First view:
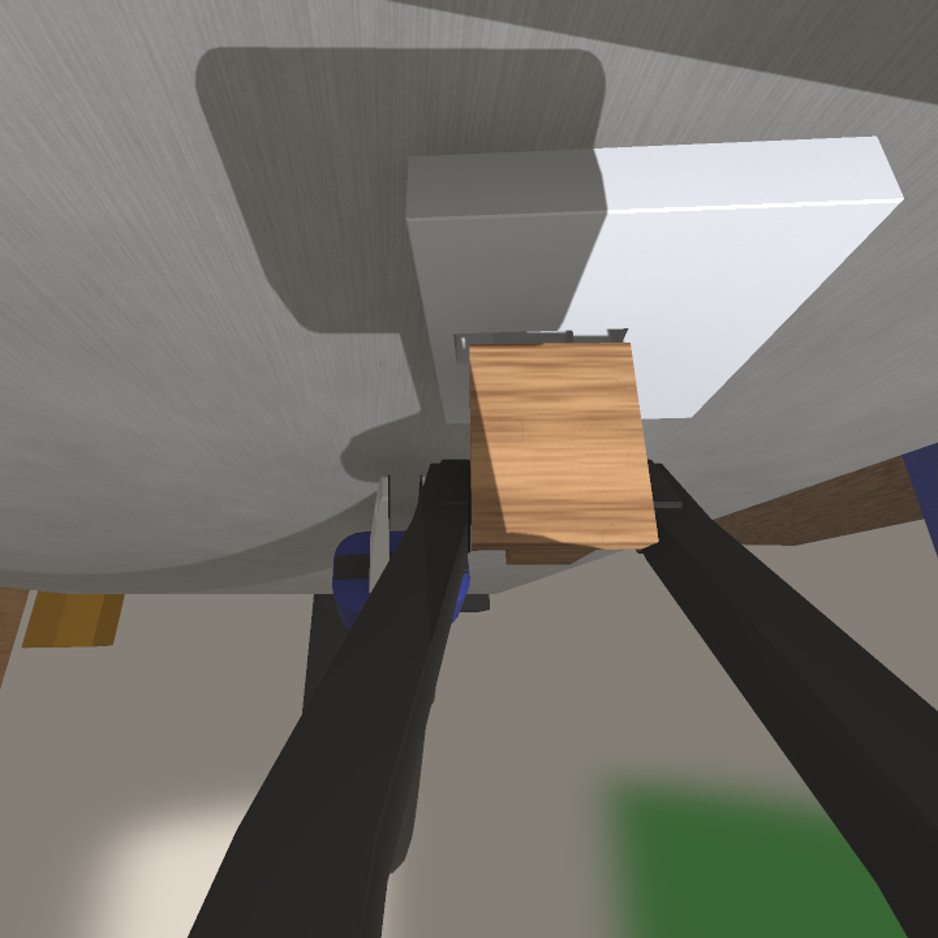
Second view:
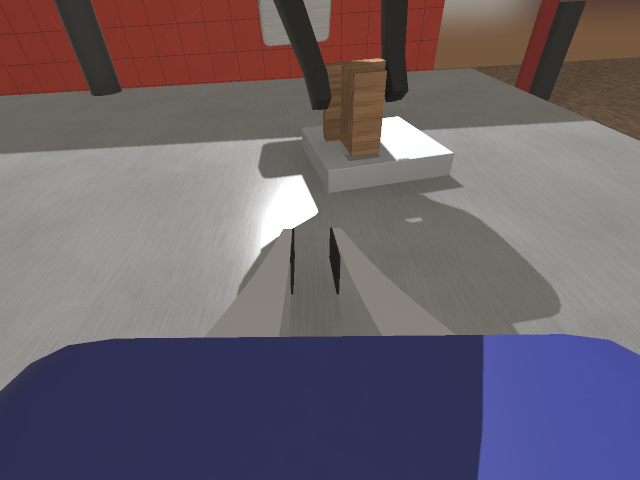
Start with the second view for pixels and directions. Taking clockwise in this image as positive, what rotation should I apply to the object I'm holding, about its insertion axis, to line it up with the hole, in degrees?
-2°
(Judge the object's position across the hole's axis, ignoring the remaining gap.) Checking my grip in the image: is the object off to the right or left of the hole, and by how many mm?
Right, 1.3 mm
